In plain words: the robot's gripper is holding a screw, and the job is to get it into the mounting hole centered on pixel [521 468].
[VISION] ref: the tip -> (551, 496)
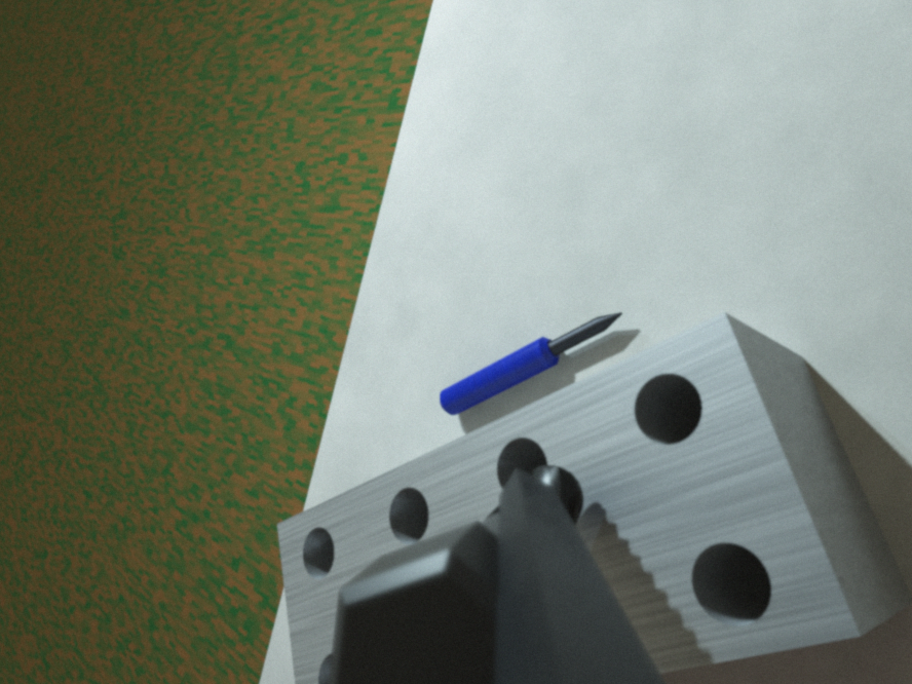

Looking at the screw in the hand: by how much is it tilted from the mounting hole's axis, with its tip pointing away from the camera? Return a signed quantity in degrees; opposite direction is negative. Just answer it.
25
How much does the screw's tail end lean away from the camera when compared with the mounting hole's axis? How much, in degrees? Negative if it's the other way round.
-25
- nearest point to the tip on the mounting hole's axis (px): (507, 467)
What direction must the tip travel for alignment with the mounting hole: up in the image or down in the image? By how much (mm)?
up, 6.5 mm
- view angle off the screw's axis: 15°
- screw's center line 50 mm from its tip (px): (511, 558)
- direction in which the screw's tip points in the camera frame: [0.26, 0.00, 0.97]
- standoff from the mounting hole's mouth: 6.2 mm
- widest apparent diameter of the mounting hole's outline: 63 px
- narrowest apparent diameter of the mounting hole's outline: 51 px
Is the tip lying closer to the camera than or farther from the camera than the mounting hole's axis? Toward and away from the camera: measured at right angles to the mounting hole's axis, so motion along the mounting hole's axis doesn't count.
closer
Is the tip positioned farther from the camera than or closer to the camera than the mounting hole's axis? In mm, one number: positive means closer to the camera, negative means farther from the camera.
13.6
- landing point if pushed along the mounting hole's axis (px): (565, 496)
